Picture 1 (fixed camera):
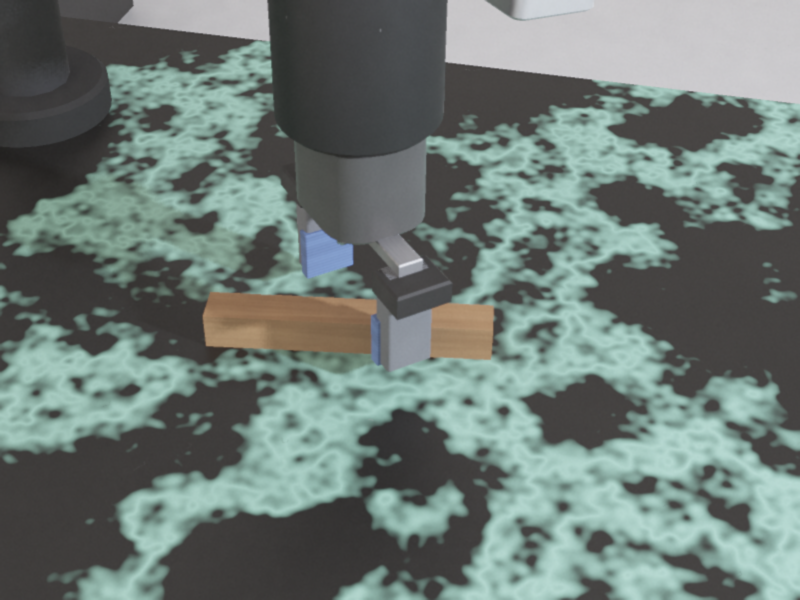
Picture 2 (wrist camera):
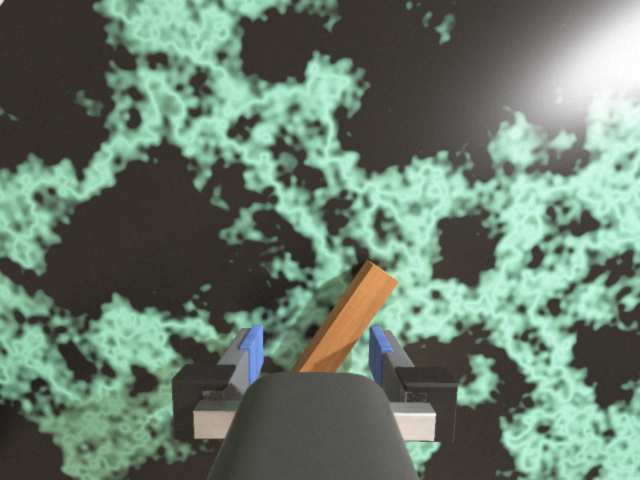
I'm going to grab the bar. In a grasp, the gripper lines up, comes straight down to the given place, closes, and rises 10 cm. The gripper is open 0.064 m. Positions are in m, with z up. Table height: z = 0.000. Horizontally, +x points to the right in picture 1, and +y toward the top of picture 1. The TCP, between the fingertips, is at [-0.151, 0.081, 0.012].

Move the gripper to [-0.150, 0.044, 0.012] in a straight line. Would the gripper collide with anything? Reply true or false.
true
